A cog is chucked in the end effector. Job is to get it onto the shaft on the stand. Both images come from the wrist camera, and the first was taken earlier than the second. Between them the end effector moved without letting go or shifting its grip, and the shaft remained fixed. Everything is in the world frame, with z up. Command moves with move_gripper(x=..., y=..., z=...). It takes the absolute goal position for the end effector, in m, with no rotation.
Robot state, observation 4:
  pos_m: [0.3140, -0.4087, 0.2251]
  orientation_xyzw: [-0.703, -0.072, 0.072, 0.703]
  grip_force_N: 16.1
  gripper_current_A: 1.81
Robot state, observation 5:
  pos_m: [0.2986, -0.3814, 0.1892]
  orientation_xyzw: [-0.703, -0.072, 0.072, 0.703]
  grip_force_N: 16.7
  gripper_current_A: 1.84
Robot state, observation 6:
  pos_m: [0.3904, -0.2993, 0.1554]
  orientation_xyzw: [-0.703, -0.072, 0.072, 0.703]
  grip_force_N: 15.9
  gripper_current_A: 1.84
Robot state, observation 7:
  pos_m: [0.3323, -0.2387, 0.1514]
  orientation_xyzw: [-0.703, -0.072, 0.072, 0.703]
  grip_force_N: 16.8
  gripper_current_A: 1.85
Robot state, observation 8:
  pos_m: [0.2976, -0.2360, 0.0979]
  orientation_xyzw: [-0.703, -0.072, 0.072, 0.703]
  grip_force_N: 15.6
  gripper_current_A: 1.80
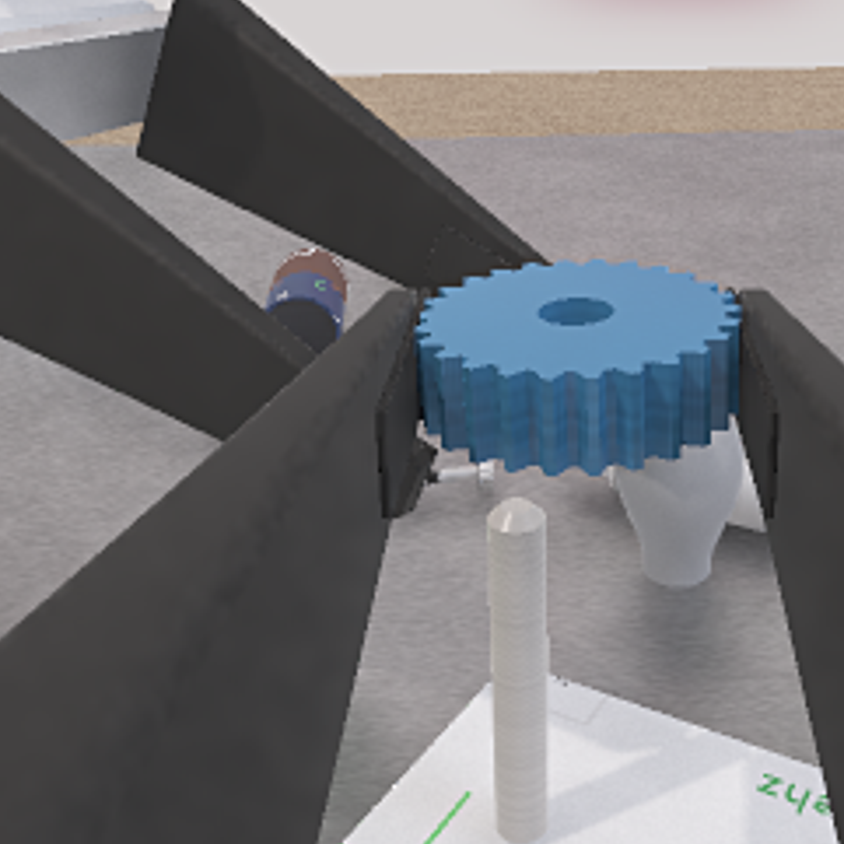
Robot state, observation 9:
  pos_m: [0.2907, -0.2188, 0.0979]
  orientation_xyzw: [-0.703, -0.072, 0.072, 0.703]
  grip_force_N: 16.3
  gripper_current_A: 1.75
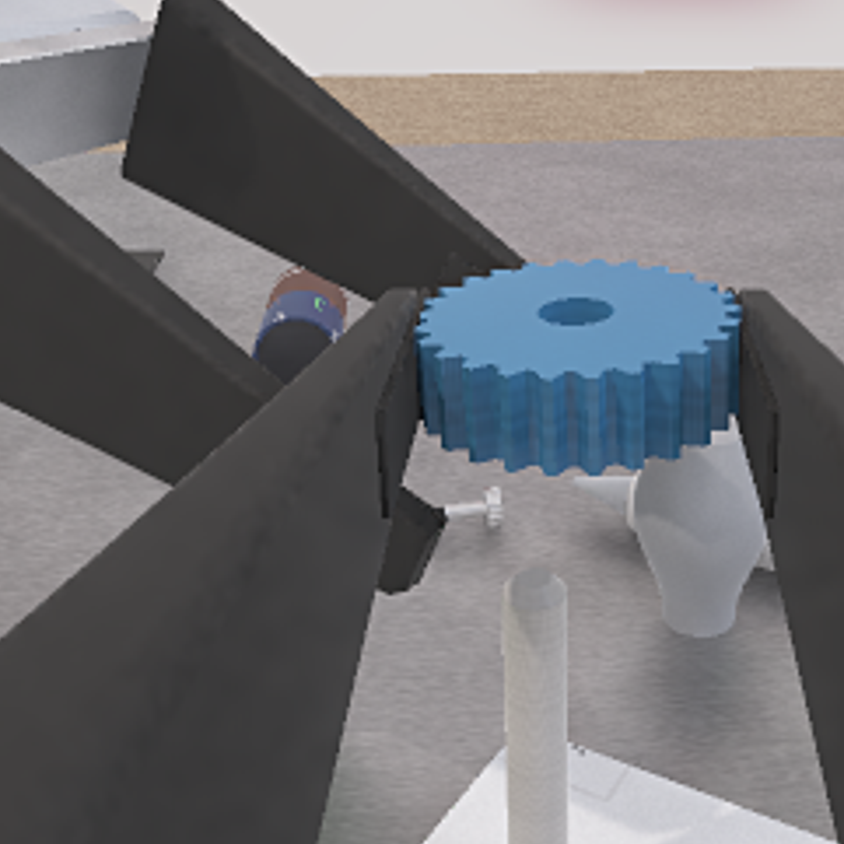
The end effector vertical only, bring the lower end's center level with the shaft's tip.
move_gripper(x=0.2907, y=-0.2188, z=0.0705)
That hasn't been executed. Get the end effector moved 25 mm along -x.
move_gripper(x=0.2657, y=-0.2188, z=0.0979)
